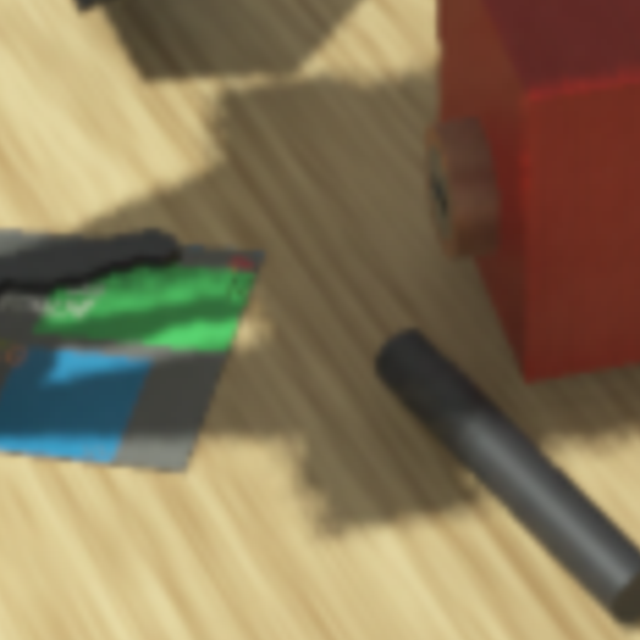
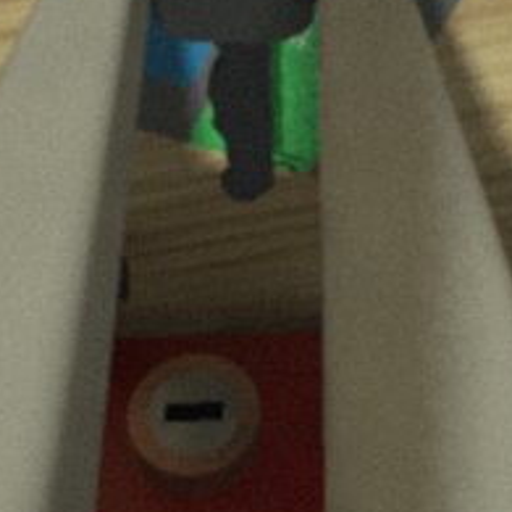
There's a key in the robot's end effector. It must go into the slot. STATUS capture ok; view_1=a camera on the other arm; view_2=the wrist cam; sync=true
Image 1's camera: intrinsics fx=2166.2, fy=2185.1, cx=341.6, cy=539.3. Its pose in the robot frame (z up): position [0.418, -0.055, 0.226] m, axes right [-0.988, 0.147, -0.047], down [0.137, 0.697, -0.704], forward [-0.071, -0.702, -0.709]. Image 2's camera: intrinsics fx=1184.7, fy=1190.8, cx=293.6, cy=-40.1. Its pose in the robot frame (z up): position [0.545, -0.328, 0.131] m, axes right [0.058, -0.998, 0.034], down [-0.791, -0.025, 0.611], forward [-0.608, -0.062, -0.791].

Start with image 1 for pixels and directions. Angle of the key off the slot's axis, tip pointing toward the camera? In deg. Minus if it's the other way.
0
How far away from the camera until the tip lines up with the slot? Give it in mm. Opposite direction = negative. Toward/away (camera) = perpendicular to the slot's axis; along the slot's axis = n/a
-12.8
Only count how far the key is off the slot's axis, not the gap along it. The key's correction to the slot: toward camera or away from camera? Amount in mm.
Toward camera, 12.8 mm.
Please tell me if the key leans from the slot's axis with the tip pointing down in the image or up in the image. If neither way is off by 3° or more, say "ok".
ok
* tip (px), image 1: (179, 248)
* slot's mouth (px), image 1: (439, 192)
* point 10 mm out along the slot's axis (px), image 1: (376, 203)
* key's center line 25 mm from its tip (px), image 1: (23, 275)
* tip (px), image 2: (244, 194)
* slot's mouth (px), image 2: (194, 412)
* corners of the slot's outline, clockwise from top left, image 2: (165, 403), (223, 401), (223, 420), (163, 422)
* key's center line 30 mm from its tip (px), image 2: (236, 37)
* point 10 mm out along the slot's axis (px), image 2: (190, 375)
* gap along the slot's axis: 40.4 mm
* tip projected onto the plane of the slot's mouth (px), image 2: (251, 359)
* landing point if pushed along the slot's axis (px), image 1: (426, 206)
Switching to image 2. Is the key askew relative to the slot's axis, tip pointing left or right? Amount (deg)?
0°
